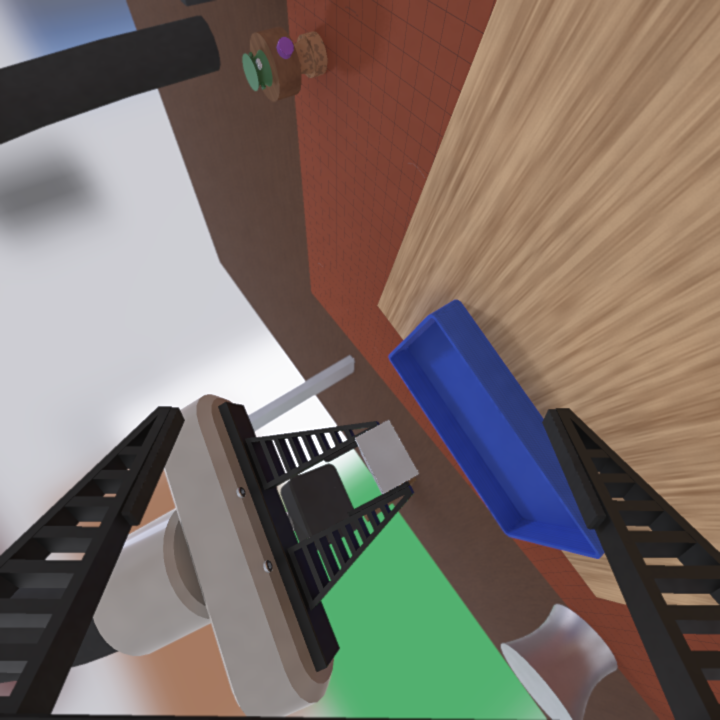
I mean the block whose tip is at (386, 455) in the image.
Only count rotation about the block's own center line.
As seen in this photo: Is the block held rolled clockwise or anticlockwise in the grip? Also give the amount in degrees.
Anticlockwise, 2.0°
